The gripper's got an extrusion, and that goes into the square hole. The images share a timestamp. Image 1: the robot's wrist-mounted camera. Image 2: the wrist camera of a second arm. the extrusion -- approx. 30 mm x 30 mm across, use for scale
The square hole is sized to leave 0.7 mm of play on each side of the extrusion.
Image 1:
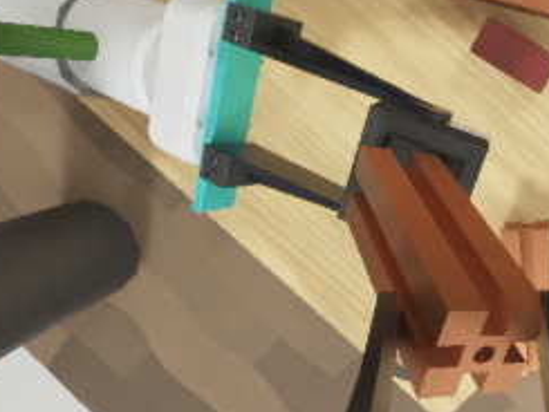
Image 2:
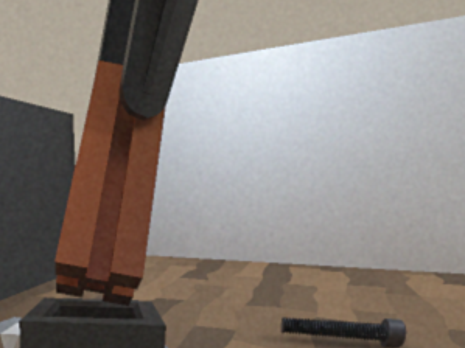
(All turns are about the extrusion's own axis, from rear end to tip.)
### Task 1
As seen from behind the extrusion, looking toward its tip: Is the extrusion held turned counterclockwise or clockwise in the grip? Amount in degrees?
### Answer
clockwise, 19°
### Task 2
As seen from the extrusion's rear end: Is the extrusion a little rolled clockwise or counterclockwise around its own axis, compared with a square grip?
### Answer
clockwise
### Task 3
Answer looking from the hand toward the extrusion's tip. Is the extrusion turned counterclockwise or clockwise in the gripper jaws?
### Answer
clockwise
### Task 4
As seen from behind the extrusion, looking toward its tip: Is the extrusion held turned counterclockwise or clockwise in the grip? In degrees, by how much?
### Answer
clockwise, 19°
